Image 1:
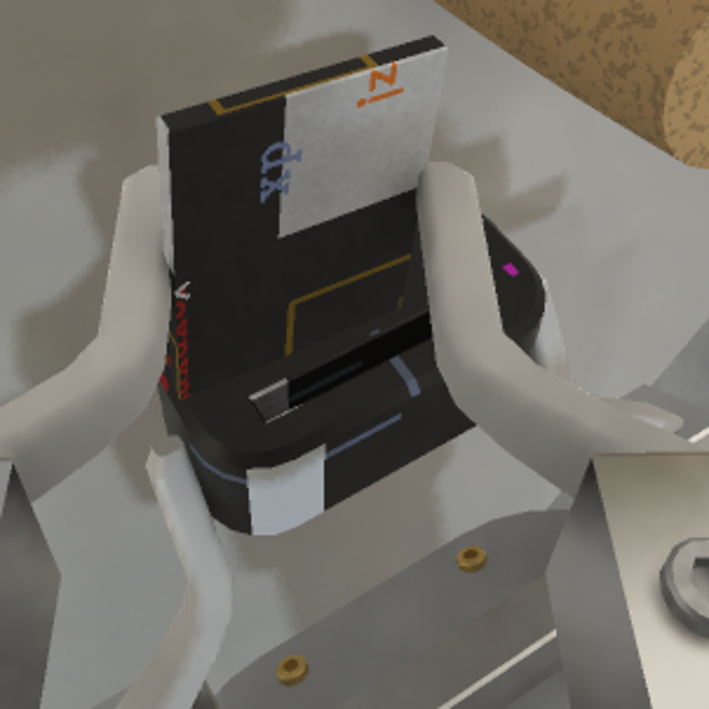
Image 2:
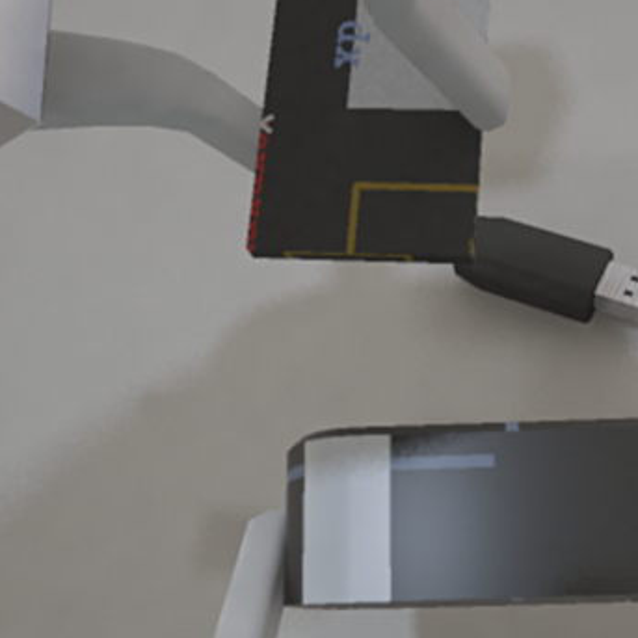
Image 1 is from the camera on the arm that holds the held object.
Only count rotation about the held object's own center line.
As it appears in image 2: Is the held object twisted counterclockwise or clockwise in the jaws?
Clockwise
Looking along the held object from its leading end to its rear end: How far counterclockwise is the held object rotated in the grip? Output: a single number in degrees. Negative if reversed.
-28.7
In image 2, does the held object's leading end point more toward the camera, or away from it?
Toward
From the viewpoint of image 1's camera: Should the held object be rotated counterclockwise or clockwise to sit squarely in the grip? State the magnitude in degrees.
28.7 degrees clockwise
